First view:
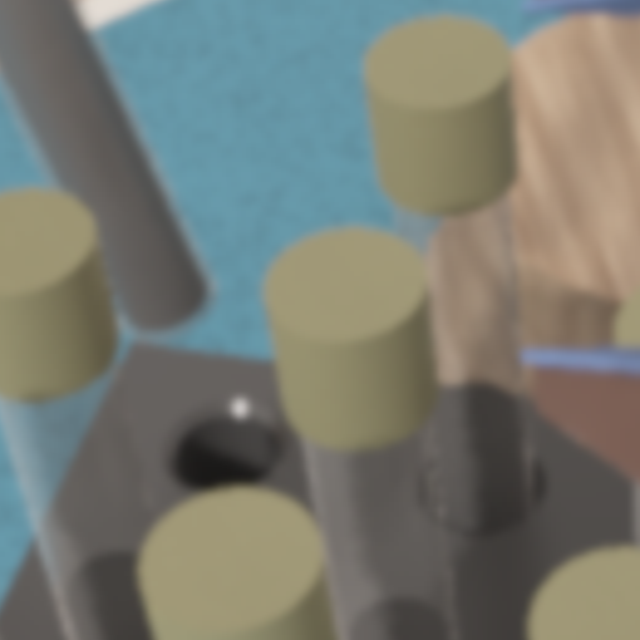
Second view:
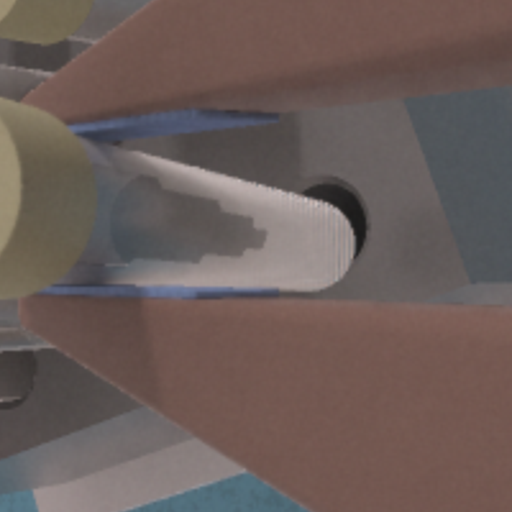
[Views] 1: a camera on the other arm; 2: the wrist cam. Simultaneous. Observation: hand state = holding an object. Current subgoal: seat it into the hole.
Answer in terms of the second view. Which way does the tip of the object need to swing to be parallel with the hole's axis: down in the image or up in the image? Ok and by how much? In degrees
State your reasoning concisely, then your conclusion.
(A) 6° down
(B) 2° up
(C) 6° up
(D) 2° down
Tip at [309, 245]
50 mm back along its center line: [189, 227]
If it were straight, that would be at [64, 242]
The difference has a component of 17.4 px up in the image
At about 10.29 px/mm, that's 17.4 / 10.29 = 1.7 mm
Its tail end leans asin(1.7 / 50) = 2° that way, so its tip points down in the image
=> B
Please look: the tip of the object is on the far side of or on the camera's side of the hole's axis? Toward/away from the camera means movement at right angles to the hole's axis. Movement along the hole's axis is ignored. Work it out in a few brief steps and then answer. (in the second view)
The second view: tip at [309, 245], hole at [321, 227]
The first view: tip at [171, 312], hole at [225, 447]
Let g be the gap along the axis, d the offset away from the second view's camera, and s the offset downward in the second view
s ≈ 2.3 mm
In the second view it looks 1.3 mm out along the axis: 0.47 g + 0.88 d - 0.01 s = 1.3
In the first view it looks 15.6 mm out along the axis: 0.68 g - 0.56 d + 0.47 s = 15.6
Solving: g = 15.7 mm, d = -6.9 mm
=> Camera's side
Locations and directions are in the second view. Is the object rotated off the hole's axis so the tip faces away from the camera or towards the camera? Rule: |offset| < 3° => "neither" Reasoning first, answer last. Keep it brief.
If it were straight, the object would be seen about 28° from end-on
It's seen about 13° from end-on
Its tail end leans 28 - 13 = 15° towards the camera, so its tip points away from the camera
=> Away
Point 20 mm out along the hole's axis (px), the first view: [198, 321]
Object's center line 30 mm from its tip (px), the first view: [62, 88]
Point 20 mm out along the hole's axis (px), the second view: [243, 225]
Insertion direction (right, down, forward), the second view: [0.67, 0.00, 0.74]
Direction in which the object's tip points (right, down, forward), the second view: [0.45, 0.03, 0.89]
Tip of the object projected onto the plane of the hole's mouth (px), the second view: [368, 246]
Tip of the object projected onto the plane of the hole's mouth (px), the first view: [193, 410]
